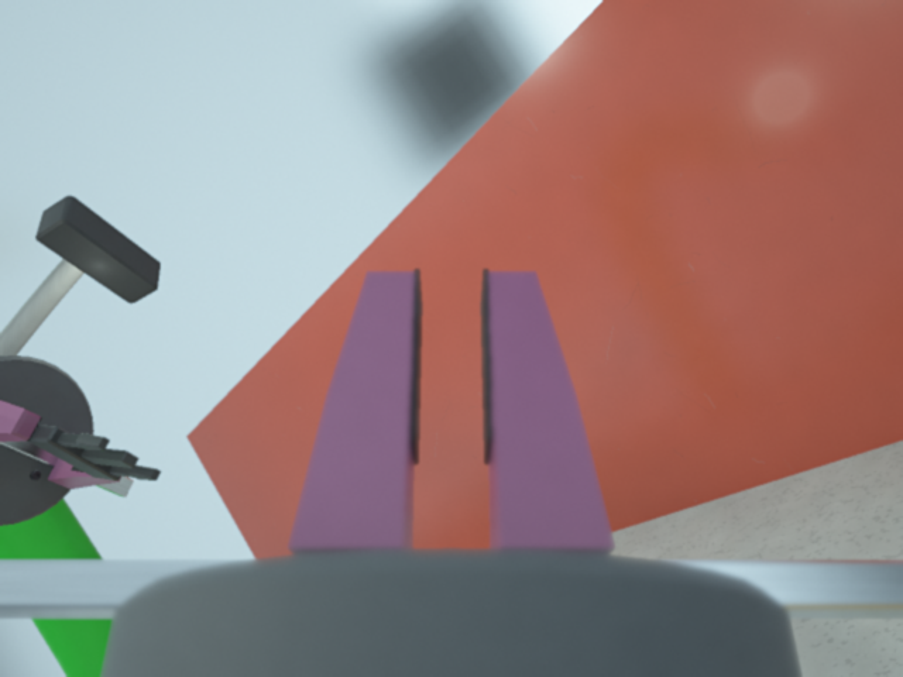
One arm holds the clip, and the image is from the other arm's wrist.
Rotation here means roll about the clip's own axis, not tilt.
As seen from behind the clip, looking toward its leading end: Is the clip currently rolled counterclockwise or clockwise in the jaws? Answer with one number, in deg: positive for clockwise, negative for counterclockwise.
-4.6
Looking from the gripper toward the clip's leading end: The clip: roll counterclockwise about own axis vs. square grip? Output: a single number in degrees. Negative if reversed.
4.6
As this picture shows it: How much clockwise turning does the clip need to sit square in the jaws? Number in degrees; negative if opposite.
-4.6
